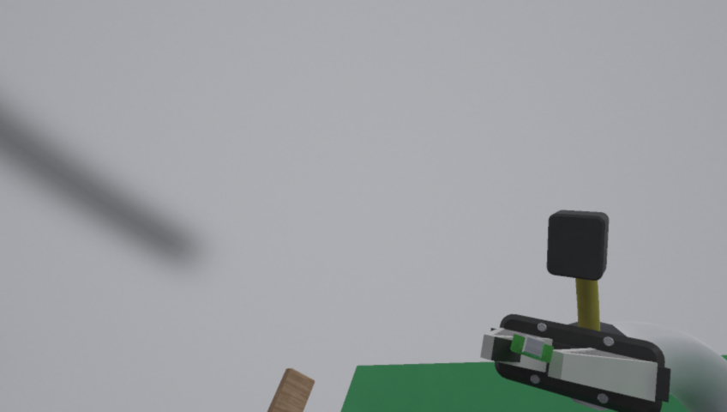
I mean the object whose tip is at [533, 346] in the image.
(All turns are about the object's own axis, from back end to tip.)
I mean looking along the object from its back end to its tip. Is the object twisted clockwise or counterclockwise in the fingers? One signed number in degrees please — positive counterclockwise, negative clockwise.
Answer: 5
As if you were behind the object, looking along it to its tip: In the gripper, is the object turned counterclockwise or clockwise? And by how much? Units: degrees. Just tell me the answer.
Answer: 5 deg counterclockwise
